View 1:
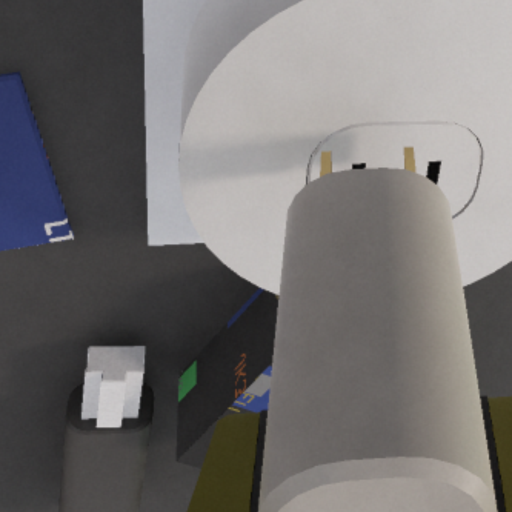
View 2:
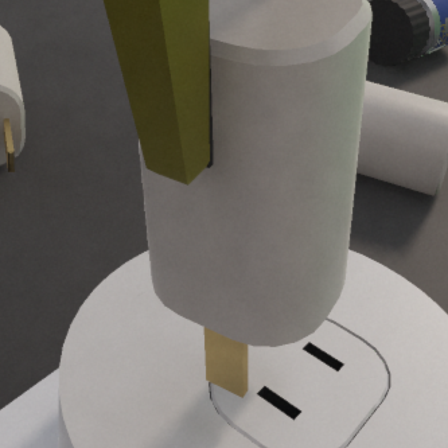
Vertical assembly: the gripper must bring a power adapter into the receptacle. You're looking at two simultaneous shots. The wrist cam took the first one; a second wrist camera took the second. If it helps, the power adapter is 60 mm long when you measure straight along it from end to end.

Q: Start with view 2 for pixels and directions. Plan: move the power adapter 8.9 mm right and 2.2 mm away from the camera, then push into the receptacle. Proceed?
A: No. Swing the power adapter's back end 6 deg right and 6 deg away from the camera, pivoting on its tip. Twist it 8 deg clockwise, as seen from its back end. Then make that move, and slide it straight in.
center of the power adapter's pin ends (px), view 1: (368, 164)
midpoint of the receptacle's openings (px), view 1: (395, 178)
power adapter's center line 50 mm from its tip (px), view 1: (376, 461)
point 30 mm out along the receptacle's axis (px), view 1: (434, 328)
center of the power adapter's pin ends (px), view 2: (248, 356)
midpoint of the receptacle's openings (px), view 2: (302, 378)
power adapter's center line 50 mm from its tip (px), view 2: (249, 76)
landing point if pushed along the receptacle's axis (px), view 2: (244, 375)
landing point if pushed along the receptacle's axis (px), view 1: (364, 146)

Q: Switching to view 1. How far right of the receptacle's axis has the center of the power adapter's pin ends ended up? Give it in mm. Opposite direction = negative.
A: -3.6

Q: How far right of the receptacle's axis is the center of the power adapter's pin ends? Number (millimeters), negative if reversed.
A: -3.6
